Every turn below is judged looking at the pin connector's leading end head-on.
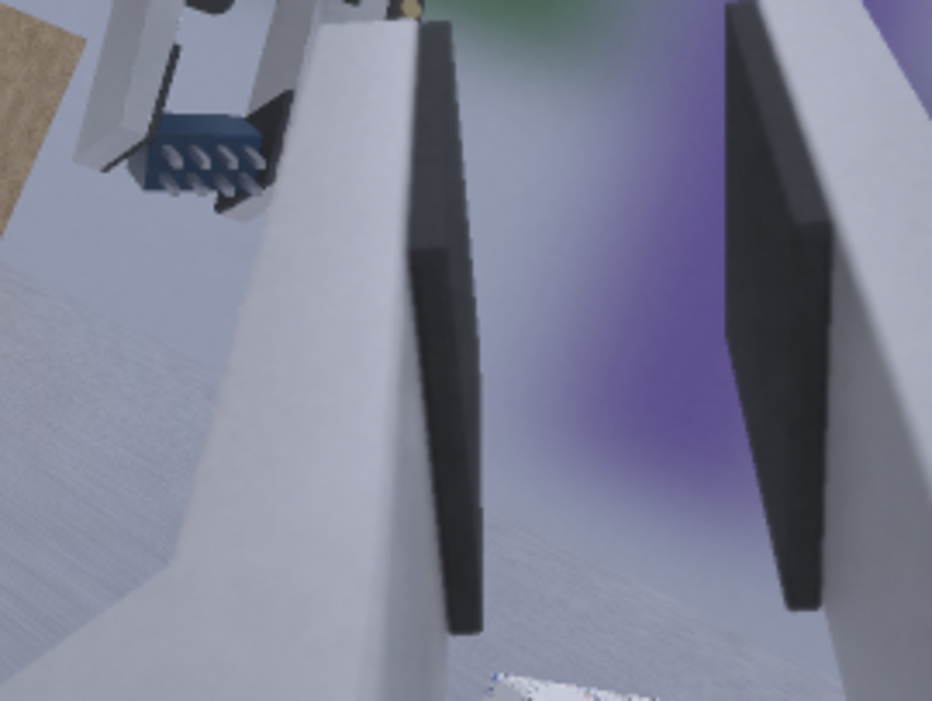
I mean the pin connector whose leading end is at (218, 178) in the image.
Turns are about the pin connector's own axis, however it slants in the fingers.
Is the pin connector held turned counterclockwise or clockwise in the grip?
Counterclockwise
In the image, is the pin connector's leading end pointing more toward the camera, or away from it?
Toward
